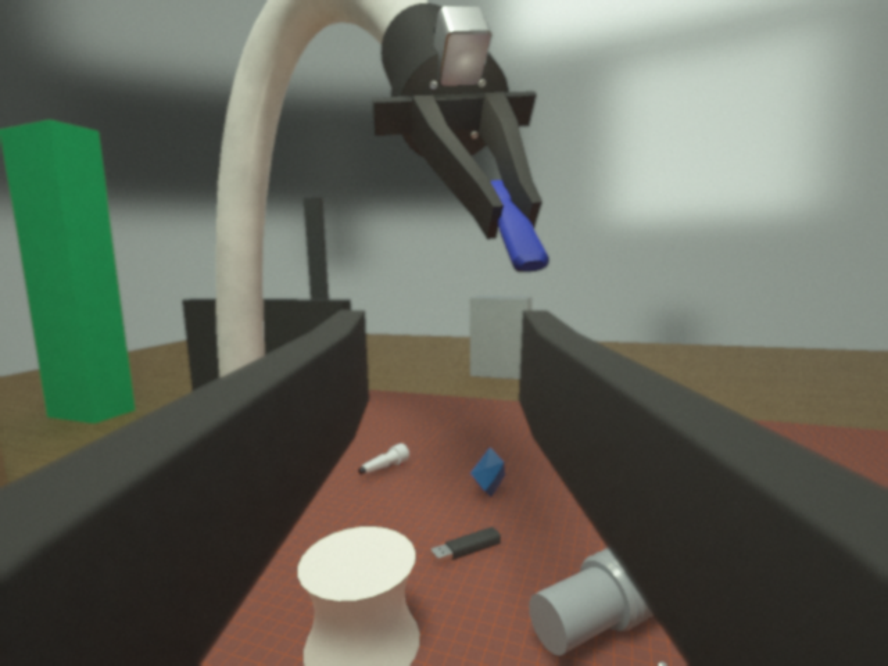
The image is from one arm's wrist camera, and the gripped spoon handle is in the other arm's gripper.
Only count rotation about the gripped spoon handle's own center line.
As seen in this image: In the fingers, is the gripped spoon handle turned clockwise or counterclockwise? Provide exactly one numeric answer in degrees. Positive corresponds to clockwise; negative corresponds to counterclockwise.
-7
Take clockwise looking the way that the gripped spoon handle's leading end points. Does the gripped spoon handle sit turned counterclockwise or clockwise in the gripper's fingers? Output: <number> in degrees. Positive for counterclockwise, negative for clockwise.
-7
